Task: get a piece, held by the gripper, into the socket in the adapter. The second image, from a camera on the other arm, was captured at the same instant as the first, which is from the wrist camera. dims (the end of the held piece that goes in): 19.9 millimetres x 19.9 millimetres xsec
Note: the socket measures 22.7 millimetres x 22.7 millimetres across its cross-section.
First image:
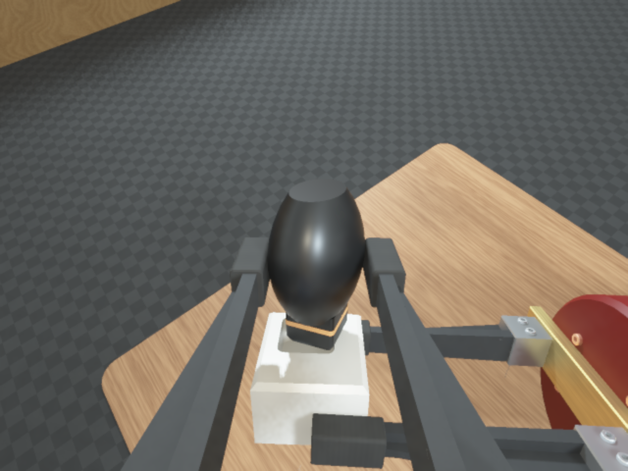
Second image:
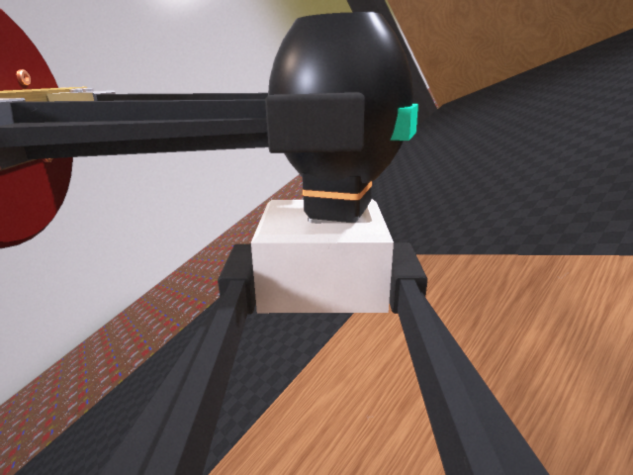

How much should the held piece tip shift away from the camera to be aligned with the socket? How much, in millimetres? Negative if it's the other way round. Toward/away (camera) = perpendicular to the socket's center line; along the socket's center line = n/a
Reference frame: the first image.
1
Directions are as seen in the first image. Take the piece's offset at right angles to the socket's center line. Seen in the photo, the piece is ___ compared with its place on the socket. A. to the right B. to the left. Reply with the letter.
A
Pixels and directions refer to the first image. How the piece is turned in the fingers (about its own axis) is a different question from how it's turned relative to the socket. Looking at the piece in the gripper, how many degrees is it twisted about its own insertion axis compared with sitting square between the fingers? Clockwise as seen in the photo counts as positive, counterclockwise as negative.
21.4°
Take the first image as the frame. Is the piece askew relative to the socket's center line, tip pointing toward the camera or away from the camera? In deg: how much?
Away, 0.8°
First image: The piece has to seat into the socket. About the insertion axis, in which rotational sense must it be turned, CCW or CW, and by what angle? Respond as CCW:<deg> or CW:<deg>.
CCW:19.5
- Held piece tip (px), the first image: x=317, y=332
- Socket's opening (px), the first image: x=306, y=334
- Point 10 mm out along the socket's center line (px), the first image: x=306, y=314
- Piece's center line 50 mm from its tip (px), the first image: x=318, y=219
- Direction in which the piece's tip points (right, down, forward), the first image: [0.00, 0.91, 0.42]
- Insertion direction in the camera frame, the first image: [0.00, 0.91, 0.41]
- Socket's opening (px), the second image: x=338, y=212
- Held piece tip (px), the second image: x=338, y=212
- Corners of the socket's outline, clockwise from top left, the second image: x=309, y=203, x=366, y=202, x=373, y=223, x=307, y=223
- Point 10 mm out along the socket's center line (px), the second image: x=339, y=186
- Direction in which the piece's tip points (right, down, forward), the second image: [0.03, 0.92, 0.39]
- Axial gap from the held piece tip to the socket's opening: 1 mm
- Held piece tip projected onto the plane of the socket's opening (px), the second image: x=338, y=216
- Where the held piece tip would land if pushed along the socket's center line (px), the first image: x=317, y=335
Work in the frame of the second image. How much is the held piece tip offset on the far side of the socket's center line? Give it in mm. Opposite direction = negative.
-4
